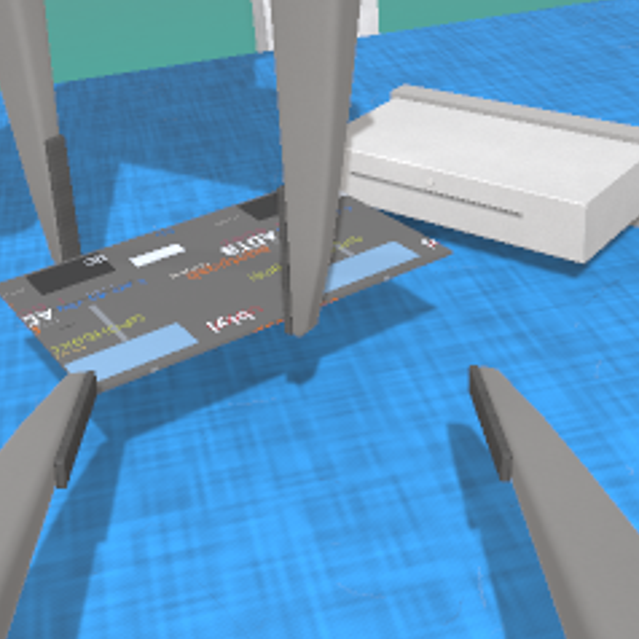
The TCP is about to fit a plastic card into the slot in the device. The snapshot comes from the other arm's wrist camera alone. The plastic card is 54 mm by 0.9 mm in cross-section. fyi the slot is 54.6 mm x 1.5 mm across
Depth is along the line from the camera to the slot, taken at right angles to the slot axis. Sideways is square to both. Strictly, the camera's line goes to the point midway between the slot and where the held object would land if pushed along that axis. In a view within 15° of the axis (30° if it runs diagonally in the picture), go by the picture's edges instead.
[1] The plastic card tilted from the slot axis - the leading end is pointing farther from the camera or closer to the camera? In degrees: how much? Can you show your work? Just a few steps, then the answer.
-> If it were straight, the plastic card would be seen about 45° from end-on
It's seen about 59° from end-on
Its rear end leans 59 - 45 = 14° farther from the camera, so its leading end points closer to the camera
Final answer: Closer, 14°

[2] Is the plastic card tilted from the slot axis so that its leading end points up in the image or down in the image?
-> Down

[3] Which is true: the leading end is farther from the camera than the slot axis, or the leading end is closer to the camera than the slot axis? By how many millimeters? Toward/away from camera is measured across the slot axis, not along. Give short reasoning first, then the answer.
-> Leading end at (379, 212), slot at (431, 193)
Gap along the axis ≈ 34.0 mm
Pushed straight in, it lands at (458, 161)
Its miss has a component of 40.4 px closer to the camera
Scale that way ≈ 2.92 px/mm
Offset = 40.4 / 2.92 = 13.8 mm
Final answer: Closer, 13.8 mm

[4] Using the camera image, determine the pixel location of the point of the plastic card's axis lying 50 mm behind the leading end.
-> (193, 279)

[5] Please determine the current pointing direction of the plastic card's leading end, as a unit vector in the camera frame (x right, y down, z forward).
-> [0.84, -0.31, 0.44]

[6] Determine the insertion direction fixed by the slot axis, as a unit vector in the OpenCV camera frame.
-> [0.64, -0.42, 0.65]

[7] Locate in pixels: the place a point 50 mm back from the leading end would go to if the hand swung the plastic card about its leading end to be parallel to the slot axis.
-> (236, 305)

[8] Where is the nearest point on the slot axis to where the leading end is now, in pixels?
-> (353, 245)

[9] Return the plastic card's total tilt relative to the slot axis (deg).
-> 17°
